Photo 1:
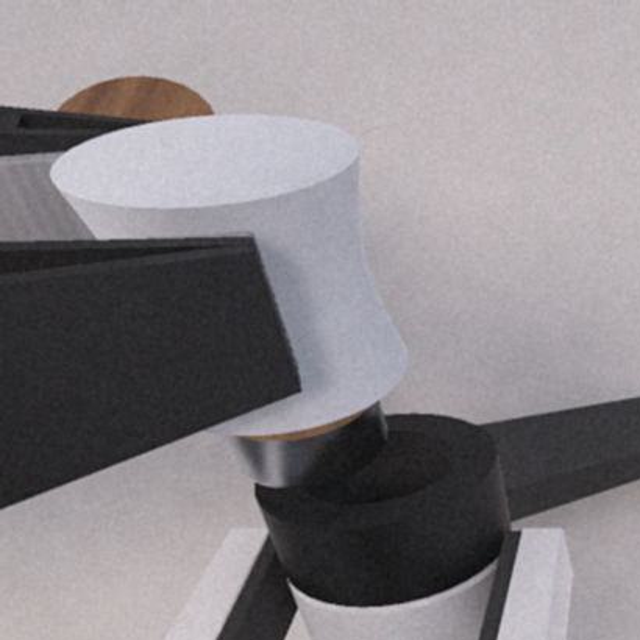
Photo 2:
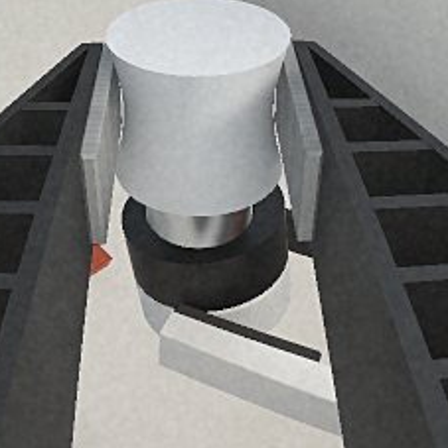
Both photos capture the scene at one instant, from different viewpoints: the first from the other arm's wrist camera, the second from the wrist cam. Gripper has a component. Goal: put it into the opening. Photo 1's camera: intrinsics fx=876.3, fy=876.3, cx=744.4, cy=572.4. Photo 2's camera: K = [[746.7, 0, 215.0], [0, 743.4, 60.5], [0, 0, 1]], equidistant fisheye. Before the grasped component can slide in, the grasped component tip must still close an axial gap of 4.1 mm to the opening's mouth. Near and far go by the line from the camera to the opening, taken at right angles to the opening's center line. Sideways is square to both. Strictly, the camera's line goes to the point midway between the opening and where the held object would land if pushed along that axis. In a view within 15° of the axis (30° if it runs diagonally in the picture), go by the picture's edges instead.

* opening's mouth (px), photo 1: [379, 464]
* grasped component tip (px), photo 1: [313, 446]
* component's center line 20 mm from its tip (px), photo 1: [261, 297]
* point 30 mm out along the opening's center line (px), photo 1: [312, 228]
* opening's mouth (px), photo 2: [202, 207]
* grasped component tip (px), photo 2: [199, 215]
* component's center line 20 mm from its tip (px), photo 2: [198, 117]
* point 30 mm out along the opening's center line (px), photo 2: [180, 64]
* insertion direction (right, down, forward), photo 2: [0.11, 0.88, 0.46]
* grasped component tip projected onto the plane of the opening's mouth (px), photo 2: [201, 232]
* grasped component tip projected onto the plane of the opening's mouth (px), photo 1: [322, 475]
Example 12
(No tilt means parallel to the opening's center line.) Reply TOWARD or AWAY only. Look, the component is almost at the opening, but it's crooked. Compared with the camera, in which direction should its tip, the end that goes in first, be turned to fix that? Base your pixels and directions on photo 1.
TOWARD
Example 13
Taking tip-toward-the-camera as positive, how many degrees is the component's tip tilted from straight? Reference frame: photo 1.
-7 degrees
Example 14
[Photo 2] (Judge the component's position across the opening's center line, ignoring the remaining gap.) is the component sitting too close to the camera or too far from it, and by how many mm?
too close to the camera, 7.0 mm
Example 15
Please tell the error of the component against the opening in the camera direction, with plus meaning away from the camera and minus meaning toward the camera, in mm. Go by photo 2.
-7.0 mm
